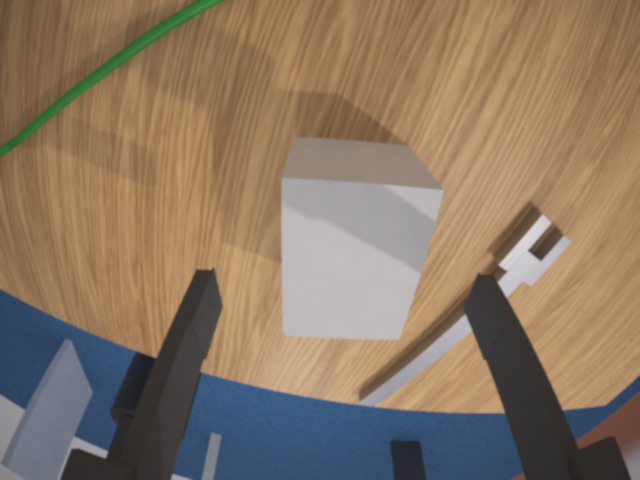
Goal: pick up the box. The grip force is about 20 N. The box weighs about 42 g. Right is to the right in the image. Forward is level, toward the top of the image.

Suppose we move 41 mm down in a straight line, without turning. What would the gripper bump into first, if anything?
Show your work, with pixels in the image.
Path of the gripper's tip: [348, 292] to [343, 228]
Height above the table: 57 mm to 15 mm
Nothing is in the way.
Answer: Nothing
